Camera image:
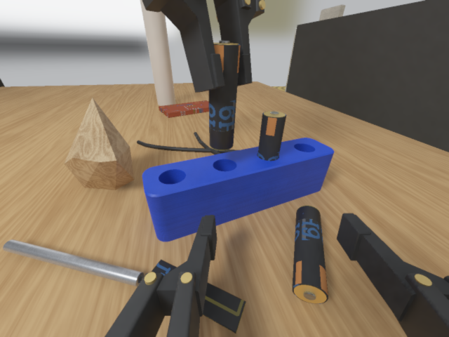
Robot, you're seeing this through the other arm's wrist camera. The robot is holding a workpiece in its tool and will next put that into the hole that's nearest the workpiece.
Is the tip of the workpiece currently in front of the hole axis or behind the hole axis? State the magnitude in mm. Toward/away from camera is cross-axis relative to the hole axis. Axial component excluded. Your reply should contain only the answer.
Behind, 3 mm

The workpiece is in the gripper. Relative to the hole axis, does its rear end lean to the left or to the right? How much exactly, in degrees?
Right, 1°

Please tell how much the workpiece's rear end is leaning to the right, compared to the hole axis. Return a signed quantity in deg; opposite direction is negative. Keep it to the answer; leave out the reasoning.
+1

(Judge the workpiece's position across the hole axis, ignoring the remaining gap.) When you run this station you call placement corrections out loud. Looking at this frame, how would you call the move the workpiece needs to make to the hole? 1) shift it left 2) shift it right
2

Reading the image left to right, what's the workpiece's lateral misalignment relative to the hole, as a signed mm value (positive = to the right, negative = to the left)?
-3 mm

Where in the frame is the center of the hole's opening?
(224, 164)

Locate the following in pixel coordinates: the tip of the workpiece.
(221, 144)

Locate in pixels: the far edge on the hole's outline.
(224, 159)

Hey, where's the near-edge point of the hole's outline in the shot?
(224, 171)

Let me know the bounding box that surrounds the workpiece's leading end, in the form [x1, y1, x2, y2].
[209, 139, 233, 151]

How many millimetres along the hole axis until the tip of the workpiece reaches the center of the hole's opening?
16 mm

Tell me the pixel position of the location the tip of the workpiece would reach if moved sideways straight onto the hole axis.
(225, 146)

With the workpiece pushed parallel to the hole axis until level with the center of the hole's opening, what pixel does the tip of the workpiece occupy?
(221, 163)

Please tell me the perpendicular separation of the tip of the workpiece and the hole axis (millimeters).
4 mm
